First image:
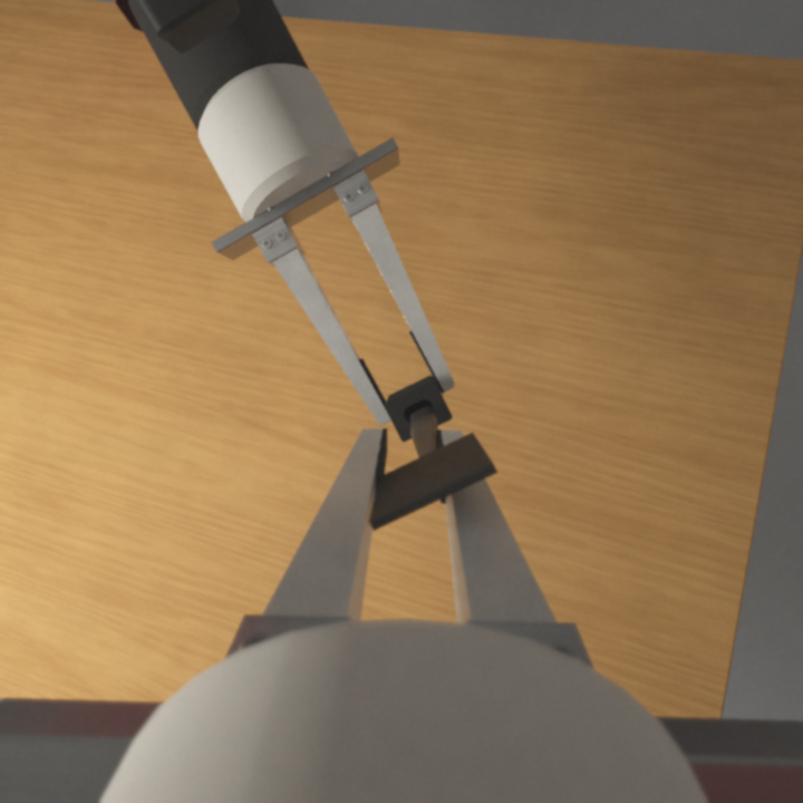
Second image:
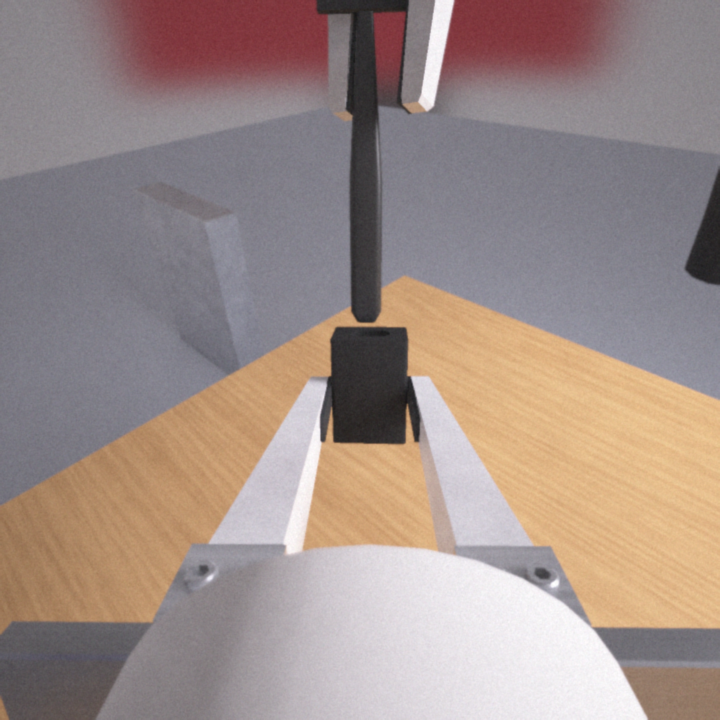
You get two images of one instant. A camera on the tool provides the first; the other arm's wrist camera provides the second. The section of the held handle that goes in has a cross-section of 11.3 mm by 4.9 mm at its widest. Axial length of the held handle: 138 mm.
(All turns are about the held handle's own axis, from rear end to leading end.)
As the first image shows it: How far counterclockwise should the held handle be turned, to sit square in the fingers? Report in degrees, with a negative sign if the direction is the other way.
-27
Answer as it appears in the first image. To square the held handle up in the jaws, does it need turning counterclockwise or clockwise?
clockwise
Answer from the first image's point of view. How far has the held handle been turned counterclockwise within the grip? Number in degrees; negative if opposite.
27
